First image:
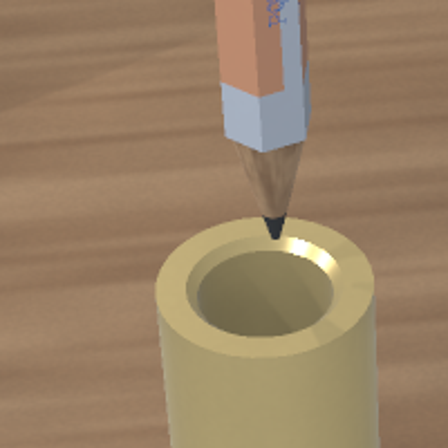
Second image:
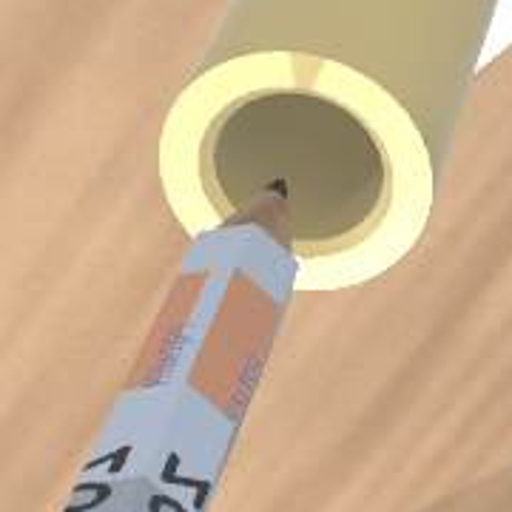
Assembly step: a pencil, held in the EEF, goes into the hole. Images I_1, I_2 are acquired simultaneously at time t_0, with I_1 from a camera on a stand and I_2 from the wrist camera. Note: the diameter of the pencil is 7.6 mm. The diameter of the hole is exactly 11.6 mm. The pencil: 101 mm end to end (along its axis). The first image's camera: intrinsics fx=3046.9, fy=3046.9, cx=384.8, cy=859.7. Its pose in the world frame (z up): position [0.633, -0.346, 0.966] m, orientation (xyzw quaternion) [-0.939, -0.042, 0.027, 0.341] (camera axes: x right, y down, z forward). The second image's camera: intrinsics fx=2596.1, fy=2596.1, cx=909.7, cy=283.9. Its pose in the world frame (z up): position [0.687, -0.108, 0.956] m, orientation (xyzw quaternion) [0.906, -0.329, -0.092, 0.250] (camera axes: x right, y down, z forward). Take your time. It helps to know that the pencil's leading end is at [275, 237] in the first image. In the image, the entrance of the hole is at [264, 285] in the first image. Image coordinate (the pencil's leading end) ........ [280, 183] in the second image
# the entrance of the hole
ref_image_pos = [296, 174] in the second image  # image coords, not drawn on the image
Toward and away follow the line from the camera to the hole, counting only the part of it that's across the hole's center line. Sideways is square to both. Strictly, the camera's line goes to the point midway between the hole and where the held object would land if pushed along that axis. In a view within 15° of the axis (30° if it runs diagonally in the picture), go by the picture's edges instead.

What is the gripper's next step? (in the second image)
It's lined up and straight, so slide it straight in.

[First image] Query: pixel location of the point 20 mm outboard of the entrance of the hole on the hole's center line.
[251, 87]

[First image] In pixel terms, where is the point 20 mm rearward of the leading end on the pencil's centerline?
[262, 34]

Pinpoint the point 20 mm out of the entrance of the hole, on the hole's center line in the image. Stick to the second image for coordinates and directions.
[230, 328]

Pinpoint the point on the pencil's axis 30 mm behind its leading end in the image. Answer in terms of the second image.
[169, 439]

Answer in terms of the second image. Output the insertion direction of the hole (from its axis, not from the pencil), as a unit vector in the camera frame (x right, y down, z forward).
[0.00, -0.51, 0.86]

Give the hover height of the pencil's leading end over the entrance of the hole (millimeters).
4.2 mm

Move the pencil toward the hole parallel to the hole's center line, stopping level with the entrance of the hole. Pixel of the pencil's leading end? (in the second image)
[293, 153]

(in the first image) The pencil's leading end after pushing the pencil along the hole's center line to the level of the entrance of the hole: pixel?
[278, 276]

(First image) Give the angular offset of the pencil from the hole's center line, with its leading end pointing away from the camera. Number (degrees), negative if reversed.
0

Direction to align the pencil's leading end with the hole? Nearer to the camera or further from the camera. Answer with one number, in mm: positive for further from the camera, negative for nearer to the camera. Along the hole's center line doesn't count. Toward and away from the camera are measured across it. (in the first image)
-1.0

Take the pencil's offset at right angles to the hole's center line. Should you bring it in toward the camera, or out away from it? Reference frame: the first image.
In toward the camera
